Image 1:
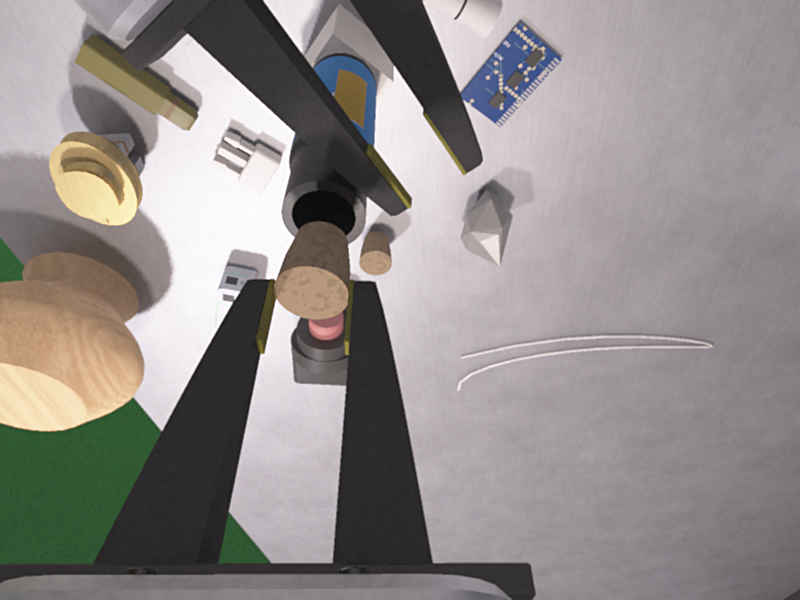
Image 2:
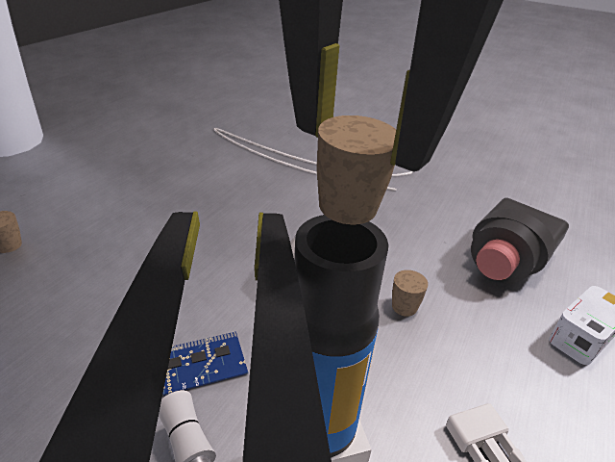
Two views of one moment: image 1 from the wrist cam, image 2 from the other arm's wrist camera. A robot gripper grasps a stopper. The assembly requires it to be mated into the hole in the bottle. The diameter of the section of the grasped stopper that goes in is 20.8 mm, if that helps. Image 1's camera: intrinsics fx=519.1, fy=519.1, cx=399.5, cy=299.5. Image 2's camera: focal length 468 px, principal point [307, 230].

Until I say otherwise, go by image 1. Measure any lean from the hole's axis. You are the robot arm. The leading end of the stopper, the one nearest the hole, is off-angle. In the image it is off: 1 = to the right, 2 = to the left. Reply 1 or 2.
1

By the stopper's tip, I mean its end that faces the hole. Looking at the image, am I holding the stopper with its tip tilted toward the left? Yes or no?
No

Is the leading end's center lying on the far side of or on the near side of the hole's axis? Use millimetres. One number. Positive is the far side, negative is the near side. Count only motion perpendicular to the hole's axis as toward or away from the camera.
1.7

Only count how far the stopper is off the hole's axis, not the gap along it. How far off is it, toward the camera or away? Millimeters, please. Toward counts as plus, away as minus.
-1.7 mm
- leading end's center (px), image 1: [322, 242]
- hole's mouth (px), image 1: [323, 217]
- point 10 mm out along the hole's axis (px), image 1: [321, 235]
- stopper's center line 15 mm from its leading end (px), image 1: [315, 274]
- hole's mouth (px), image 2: [341, 240]
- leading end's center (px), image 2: [347, 206]
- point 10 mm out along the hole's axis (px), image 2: [345, 213]
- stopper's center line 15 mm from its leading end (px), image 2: [355, 162]
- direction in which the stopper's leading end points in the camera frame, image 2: [-0.08, 0.78, 0.62]
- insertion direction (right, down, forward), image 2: [-0.05, 0.80, 0.60]
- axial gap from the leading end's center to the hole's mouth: 11.3 mm
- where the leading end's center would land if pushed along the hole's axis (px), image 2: [344, 237]
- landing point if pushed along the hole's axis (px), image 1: [325, 221]

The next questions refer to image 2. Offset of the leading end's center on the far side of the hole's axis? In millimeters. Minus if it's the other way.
1.7
